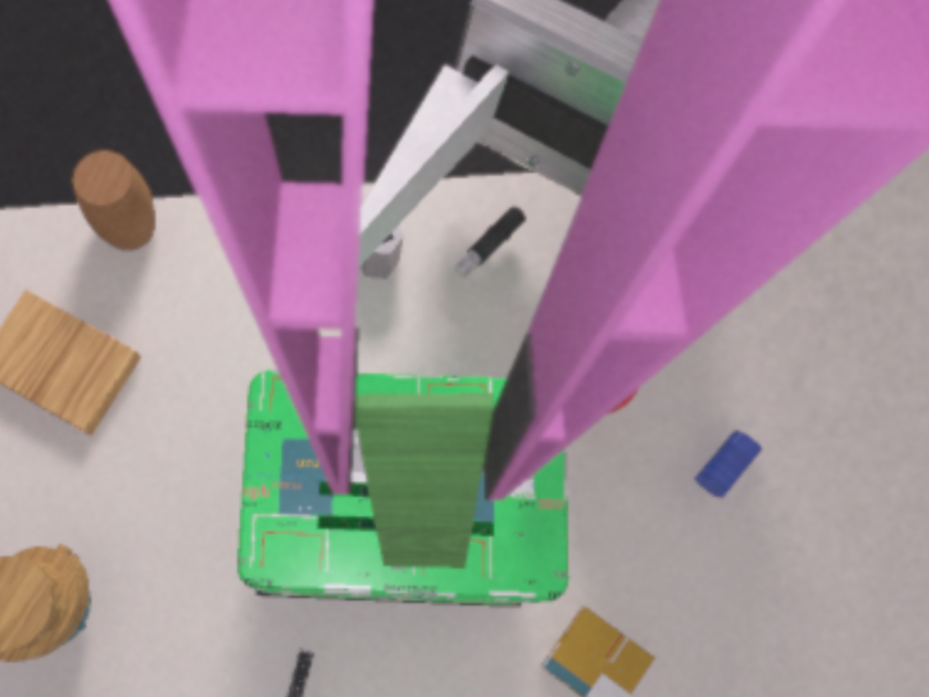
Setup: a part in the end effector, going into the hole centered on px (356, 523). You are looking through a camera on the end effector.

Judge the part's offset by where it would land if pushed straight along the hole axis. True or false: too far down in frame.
True
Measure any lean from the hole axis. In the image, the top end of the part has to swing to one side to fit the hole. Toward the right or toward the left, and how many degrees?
Toward the right, 6.4°
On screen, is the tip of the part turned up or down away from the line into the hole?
down
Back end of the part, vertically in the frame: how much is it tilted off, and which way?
12.6°, up
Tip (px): (424, 563)
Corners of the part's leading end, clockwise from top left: (383, 558), (465, 560), (465, 568), (383, 566)
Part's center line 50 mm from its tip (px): (423, 502)
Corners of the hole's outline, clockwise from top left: (317, 515), (395, 518), (395, 532), (317, 528)
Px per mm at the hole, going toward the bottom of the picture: 2.9
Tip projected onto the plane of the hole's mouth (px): (414, 568)
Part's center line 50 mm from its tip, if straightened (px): (449, 548)
